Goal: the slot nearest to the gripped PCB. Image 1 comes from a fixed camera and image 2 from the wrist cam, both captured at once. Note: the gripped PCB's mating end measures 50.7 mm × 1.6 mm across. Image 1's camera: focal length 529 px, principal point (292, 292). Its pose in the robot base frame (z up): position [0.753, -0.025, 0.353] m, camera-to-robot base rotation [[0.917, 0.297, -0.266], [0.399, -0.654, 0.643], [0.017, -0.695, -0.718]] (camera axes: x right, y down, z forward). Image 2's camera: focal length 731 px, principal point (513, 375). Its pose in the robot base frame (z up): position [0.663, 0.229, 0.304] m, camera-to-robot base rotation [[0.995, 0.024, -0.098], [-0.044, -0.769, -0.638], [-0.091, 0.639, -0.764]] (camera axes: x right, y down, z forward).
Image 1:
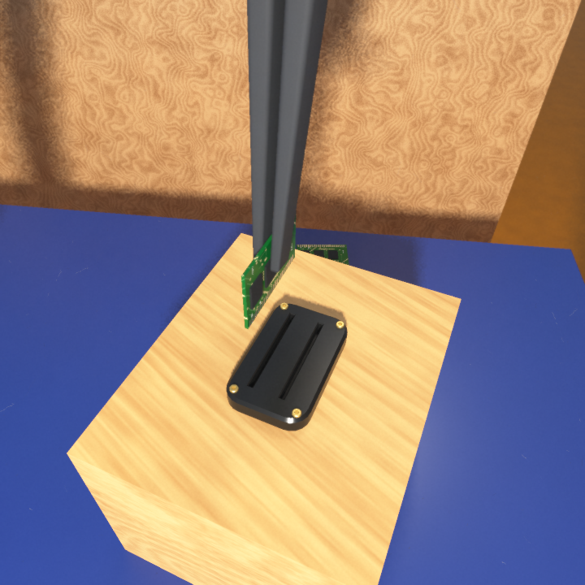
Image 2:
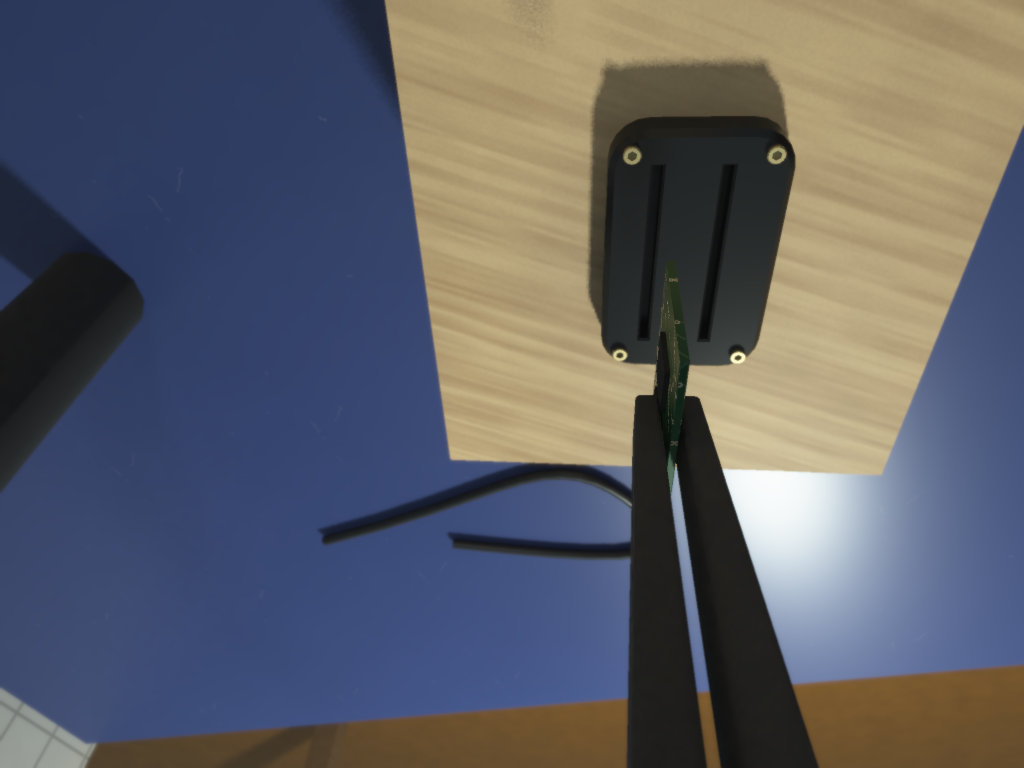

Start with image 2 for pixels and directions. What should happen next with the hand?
It's lined up and straight, so guide it straight in.
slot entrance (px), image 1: (272, 347)
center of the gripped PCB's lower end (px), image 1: (271, 290)
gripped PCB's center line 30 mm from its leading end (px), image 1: (270, 240)
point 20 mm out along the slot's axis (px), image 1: (272, 322)
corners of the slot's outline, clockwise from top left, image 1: (290, 313), (294, 314), (252, 386), (248, 385)
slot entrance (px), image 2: (650, 260)
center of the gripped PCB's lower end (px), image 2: (659, 362)
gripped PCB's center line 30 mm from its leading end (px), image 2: (669, 463)
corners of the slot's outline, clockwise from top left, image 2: (653, 166), (663, 166), (647, 339), (639, 339)
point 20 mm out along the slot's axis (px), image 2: (654, 303)
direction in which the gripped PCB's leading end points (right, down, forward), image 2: [0.09, -0.64, 0.76]
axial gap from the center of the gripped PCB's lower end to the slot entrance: 42.6 mm
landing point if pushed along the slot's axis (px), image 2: (649, 260)
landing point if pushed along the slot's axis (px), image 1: (272, 347)
